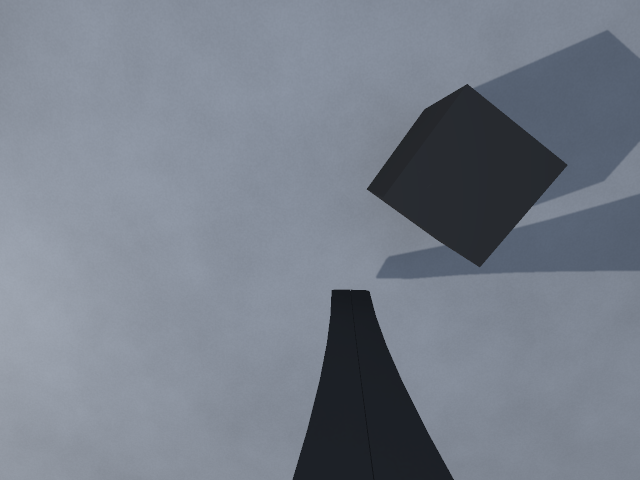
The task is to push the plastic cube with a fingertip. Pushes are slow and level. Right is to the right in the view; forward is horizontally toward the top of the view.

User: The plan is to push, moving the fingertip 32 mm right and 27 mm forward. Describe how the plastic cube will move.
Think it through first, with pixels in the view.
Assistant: The push goes from (349, 296) to (443, 222).
In the view, it goes mostly right.
The center of mass is at (448, 179). Projected to the push's height, it's at (442, 178).
The push's line passes below the center of mass.
Pushing right, below the center of mass, turns it counterclockwise.
Answer: It slides, and turns counterclockwise by about 20° (seen from above).
